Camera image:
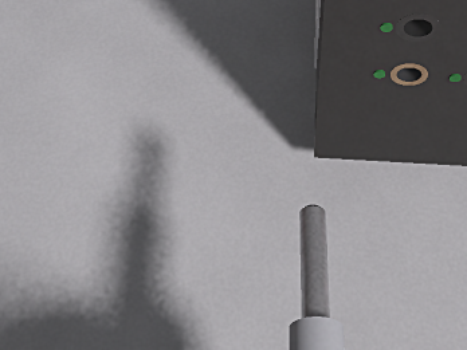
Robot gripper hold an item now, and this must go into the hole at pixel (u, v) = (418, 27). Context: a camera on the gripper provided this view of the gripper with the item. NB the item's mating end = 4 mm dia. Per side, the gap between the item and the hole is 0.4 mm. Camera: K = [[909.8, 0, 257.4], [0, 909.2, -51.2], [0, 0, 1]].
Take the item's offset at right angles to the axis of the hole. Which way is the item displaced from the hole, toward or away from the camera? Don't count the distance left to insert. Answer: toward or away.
away
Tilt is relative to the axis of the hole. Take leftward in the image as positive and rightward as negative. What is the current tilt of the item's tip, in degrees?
3°
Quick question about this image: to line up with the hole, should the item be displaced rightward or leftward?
It should be displaced rightward.
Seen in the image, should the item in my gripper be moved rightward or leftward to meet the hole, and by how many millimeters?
Rightward, 17 mm
